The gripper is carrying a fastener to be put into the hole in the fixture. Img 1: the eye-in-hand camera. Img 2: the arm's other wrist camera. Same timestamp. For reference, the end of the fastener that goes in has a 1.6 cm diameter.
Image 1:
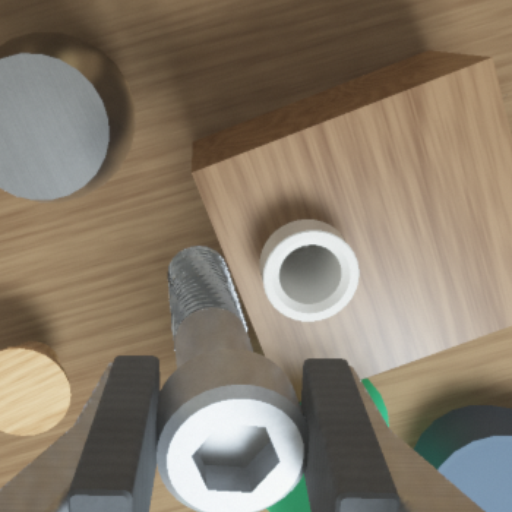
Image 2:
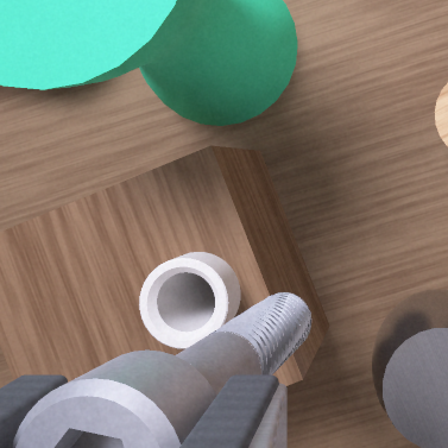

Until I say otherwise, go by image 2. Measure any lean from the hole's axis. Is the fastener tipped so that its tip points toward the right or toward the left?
Its tip points toward the right.
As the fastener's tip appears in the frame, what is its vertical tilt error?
Tip tilted down
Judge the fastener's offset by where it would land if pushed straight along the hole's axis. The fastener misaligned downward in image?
Yes
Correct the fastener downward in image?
No
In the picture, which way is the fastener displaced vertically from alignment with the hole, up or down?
Down
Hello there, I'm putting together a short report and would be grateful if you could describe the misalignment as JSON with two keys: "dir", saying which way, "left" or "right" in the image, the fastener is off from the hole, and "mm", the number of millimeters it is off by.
{"dir": "right", "mm": 31.2}
